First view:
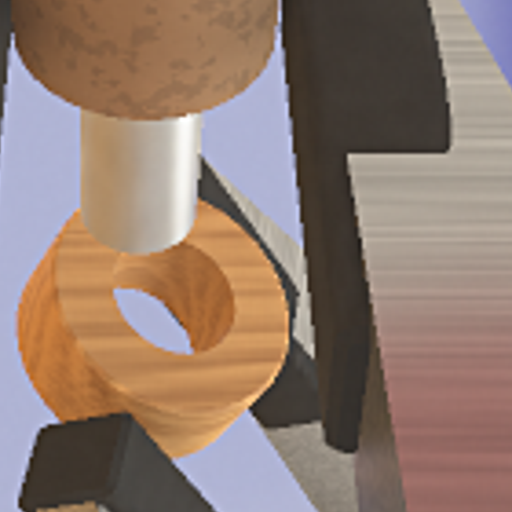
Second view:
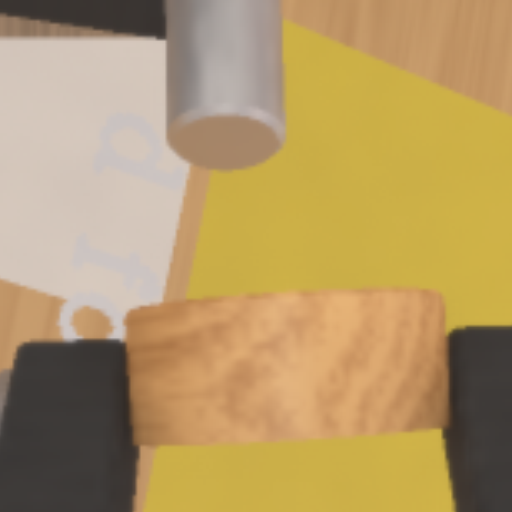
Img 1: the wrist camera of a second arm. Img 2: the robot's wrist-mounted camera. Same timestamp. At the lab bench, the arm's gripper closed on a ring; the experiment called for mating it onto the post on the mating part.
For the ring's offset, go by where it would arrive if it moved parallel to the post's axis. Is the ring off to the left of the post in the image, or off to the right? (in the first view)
It's off to the right.
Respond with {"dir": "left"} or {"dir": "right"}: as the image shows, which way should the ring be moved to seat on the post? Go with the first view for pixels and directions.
{"dir": "left"}
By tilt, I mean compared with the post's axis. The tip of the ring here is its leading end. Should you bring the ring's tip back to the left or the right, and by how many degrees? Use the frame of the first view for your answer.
The left, 21°
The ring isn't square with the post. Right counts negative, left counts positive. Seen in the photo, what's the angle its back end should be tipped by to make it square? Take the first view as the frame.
-21°
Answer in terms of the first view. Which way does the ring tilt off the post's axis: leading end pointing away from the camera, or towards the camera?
Towards
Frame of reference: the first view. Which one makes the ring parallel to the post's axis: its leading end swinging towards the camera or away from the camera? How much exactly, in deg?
Away, 5°
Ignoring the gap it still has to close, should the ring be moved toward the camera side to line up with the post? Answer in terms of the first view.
Yes
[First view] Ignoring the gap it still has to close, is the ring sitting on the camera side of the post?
No
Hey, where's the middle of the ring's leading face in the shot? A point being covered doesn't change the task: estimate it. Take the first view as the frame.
x=174, y=293
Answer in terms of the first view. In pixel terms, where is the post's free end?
x=138, y=213
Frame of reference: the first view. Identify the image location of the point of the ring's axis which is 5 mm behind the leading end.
x=148, y=326
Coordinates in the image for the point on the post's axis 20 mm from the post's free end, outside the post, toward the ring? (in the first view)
x=132, y=388
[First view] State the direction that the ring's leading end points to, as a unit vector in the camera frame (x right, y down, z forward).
[0.38, -0.59, -0.71]
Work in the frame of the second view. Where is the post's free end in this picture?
x=226, y=143
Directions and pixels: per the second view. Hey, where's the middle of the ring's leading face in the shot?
x=284, y=302
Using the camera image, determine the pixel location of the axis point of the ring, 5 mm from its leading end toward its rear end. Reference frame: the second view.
x=289, y=386
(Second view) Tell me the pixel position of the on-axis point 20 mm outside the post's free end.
x=232, y=441
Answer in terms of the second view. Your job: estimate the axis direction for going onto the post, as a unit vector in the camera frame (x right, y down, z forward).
[-0.03, -0.95, 0.31]
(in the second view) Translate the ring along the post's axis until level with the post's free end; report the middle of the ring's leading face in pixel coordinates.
x=278, y=121
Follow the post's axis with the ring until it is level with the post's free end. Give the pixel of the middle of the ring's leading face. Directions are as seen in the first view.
x=181, y=181
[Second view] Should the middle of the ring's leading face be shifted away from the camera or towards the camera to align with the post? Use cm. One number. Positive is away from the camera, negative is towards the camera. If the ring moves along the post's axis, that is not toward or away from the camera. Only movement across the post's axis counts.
+0.2
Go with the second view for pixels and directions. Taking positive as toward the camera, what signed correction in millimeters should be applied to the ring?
-2 mm
